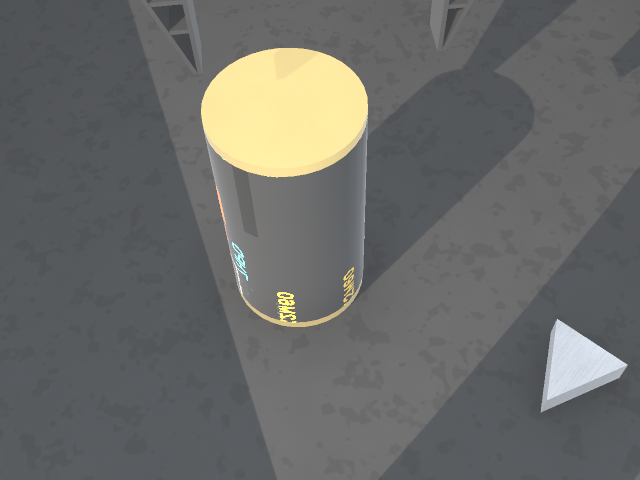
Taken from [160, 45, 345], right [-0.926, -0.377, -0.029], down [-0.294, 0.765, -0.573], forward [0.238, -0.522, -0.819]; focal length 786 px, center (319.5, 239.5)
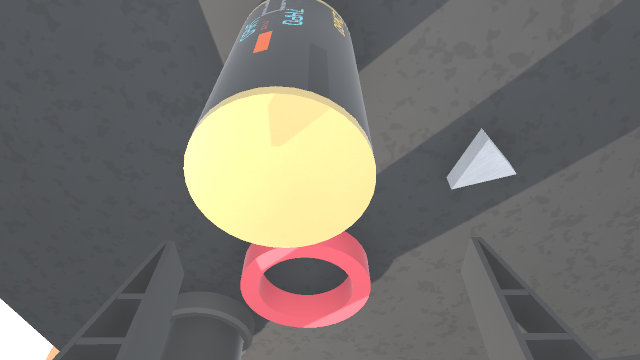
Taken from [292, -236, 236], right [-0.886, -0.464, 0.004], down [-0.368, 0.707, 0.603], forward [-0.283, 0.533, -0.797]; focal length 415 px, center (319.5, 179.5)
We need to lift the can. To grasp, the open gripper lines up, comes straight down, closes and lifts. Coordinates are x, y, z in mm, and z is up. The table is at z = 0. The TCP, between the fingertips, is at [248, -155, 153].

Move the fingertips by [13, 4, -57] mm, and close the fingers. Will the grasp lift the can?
Yes

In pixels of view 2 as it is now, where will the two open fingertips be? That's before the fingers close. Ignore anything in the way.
[183, 147] and [393, 144]

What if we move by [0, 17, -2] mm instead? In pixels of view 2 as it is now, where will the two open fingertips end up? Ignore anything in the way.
[165, 285] and [427, 283]

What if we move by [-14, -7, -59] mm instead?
[256, 149] and [462, 146]

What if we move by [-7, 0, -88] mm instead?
[244, 121] and [424, 119]

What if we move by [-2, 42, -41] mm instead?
[182, 247] and [378, 244]

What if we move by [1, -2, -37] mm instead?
[205, 176] and [438, 174]

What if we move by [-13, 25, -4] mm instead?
[199, 306] and [445, 304]

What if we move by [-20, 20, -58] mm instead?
[245, 200] and [434, 198]

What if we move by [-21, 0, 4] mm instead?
[243, 288] and [522, 285]
